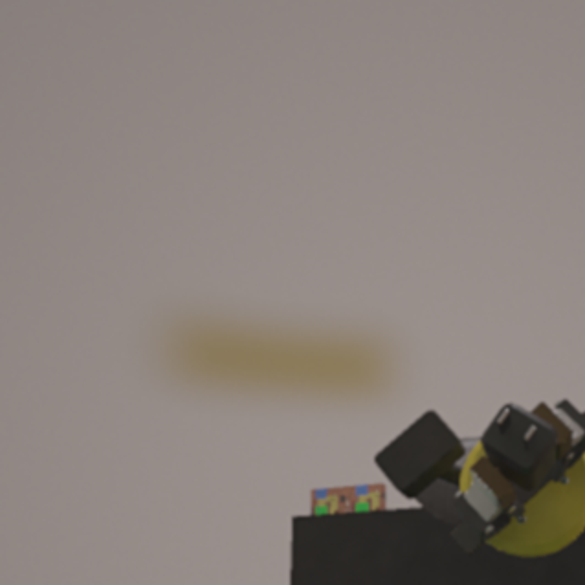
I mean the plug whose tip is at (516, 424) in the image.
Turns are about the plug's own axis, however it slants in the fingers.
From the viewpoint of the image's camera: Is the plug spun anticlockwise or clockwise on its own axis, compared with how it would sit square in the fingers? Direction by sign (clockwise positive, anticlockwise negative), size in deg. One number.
-12.3
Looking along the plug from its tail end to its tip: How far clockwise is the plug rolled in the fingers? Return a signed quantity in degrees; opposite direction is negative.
+12.3
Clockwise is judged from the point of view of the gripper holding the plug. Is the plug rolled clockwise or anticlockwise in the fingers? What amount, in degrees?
12.3° clockwise
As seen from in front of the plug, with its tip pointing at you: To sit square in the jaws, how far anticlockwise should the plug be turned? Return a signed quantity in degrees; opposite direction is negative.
-12.3
